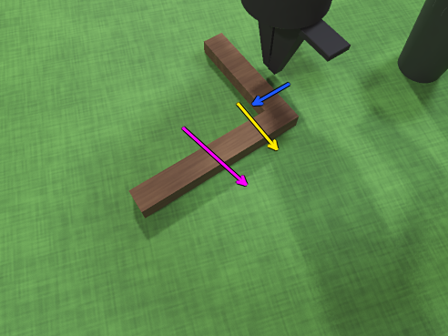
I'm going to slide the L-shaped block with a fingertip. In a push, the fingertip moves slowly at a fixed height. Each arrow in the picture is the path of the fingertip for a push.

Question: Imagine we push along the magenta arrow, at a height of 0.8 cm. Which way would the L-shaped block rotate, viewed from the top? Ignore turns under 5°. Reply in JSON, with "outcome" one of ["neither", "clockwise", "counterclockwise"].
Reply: {"outcome": "counterclockwise"}
